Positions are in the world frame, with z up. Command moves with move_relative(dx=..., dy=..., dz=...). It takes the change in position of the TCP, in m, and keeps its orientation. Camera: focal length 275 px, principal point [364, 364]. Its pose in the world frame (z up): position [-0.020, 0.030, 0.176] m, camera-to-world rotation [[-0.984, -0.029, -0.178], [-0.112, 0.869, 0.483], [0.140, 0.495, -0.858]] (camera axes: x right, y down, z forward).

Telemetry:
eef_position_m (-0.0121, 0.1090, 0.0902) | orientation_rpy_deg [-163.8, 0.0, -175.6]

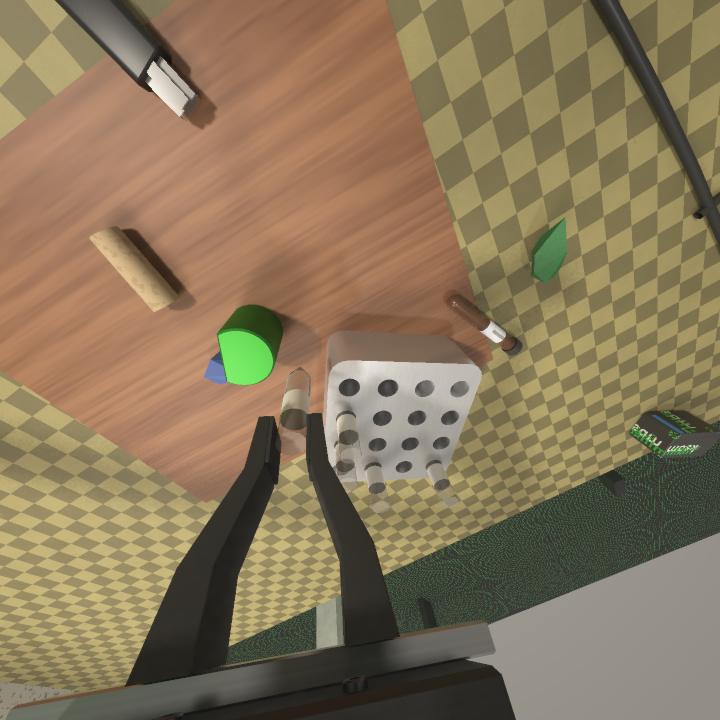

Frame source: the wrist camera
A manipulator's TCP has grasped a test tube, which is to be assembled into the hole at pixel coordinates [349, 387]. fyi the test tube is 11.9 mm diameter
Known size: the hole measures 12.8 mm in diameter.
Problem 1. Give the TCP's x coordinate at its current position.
-0.0121
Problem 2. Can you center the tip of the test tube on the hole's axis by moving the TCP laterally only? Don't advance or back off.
move_relative(dx=-0.0282, dy=0.0125, dz=0.0000)
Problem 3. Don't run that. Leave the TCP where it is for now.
move_relative(dx=0.0000, dy=0.0000, dz=0.0000)
